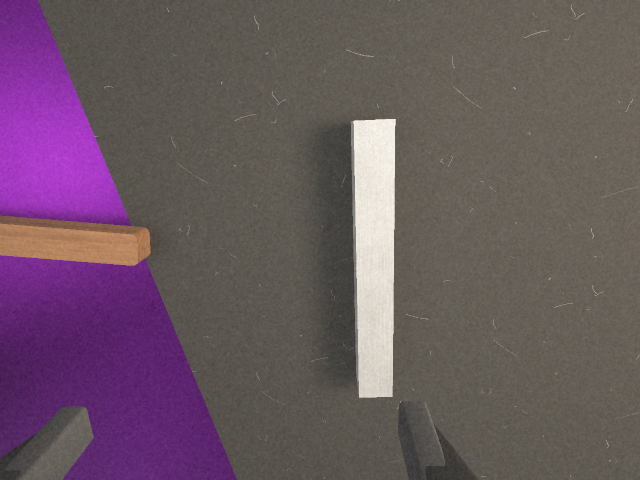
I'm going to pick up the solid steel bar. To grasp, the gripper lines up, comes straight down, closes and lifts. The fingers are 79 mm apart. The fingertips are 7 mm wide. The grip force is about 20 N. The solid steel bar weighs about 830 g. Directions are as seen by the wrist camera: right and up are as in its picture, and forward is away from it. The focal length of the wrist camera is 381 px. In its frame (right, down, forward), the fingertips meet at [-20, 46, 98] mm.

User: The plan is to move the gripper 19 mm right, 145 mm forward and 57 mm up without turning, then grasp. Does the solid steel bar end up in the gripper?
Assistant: No

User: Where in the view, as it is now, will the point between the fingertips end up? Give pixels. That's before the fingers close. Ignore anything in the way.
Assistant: [319, 222]

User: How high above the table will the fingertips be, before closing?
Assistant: 6 mm

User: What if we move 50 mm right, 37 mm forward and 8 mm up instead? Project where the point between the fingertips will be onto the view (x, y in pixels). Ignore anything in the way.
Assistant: [406, 348]

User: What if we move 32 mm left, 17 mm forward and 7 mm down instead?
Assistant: [149, 415]

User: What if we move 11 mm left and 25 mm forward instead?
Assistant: [225, 382]

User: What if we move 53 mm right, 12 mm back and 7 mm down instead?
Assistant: [468, 477]
